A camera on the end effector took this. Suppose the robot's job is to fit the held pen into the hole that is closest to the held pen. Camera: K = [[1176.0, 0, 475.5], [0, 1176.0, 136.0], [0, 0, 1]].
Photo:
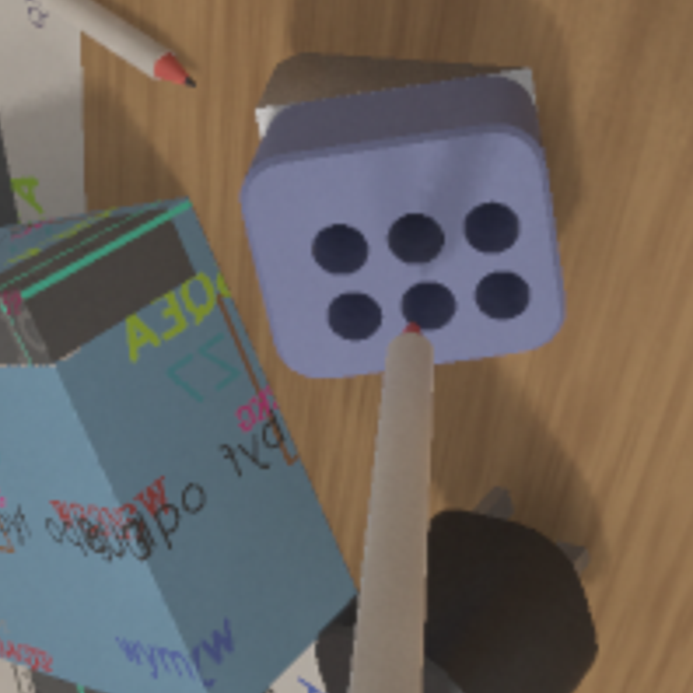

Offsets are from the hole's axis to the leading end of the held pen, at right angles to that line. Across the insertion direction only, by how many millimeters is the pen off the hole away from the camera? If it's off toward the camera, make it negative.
-1.2 mm

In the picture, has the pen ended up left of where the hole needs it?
Yes

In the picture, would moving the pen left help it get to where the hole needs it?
No
